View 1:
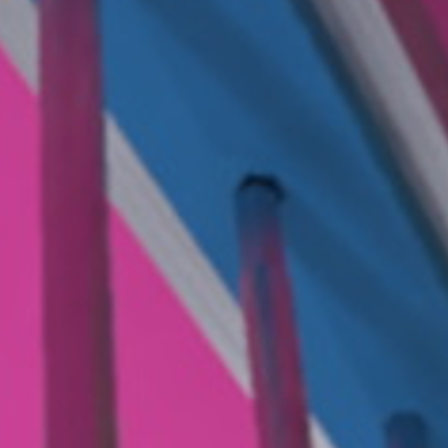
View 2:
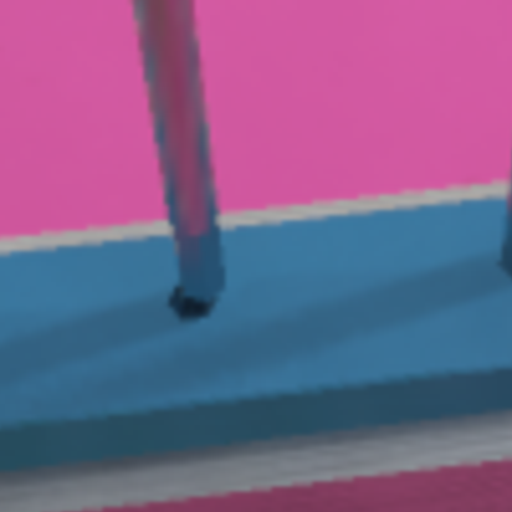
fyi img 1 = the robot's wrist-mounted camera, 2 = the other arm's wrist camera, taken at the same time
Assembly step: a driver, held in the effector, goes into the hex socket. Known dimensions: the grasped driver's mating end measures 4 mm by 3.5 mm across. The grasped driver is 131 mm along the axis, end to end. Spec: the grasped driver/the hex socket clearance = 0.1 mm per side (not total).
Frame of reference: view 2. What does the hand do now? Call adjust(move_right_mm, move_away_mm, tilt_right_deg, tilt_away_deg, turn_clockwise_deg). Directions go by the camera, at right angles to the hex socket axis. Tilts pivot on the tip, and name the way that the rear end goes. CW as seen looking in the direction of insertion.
adjust(-1.1, 0.0, 0, 1, -23)
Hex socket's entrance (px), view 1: (260, 194)
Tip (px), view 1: (255, 203)
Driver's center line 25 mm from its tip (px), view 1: (282, 419)
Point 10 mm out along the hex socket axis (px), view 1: (268, 275)
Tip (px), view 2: (202, 282)
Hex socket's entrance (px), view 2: (192, 300)
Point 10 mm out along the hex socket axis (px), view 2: (182, 231)
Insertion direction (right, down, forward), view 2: [0.00, 0.45, 0.89]
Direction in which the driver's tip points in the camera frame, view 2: [0.00, 0.44, 0.90]
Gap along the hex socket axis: 2.5 mm
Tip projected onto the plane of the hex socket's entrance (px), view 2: (205, 298)
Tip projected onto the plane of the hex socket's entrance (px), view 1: (253, 184)
